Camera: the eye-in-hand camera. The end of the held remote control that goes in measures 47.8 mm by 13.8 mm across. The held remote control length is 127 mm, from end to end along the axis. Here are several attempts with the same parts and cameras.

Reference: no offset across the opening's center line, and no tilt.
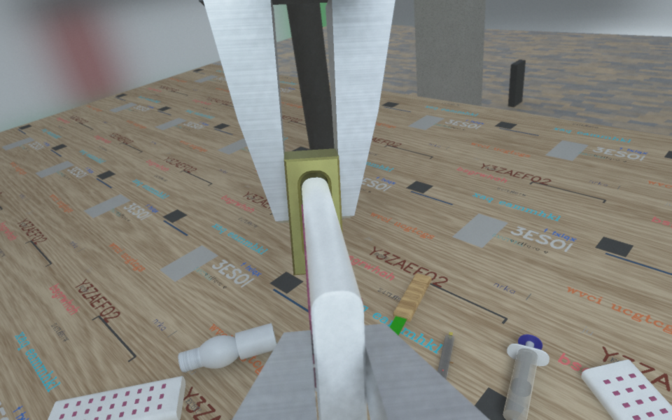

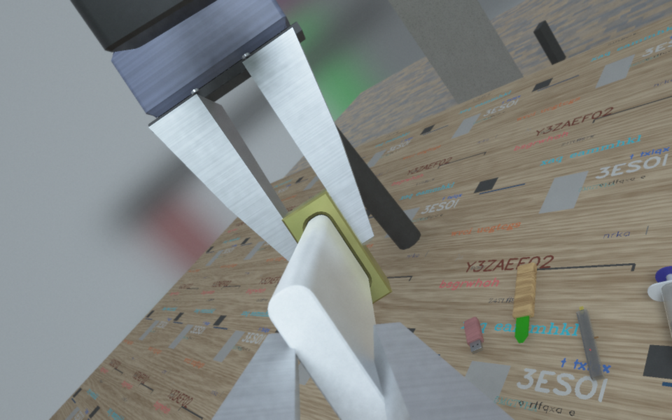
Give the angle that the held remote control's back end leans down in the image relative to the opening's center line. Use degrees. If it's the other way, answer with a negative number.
0
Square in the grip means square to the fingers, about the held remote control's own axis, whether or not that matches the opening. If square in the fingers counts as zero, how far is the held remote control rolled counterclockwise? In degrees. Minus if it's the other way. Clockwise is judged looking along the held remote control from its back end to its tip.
29
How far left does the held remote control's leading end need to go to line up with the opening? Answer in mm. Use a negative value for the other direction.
0.3
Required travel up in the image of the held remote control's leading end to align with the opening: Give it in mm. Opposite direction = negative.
-0.5
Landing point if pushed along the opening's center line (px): x=338, y=254
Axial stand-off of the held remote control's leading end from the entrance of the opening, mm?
Unclear when looking along the axis: probably 0 to 21 mm. A look from the side would settle it.

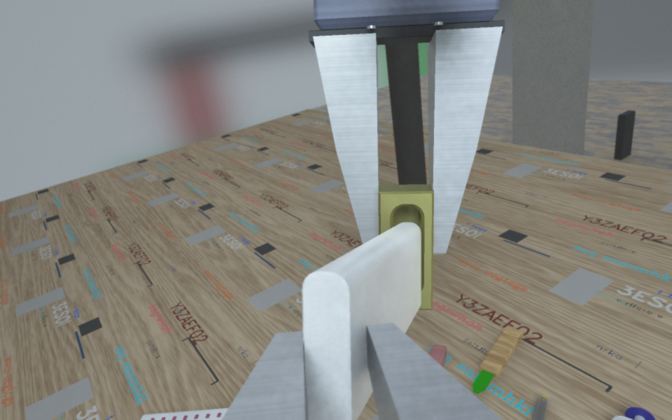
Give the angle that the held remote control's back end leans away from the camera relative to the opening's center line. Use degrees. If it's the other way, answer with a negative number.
-9
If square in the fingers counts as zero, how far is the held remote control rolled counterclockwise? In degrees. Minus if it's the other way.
-3
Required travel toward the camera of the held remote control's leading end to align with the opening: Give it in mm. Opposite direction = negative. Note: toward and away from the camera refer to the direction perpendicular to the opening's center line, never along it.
6.9
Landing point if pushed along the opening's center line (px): x=407, y=263
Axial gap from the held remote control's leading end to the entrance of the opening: 5.2 mm
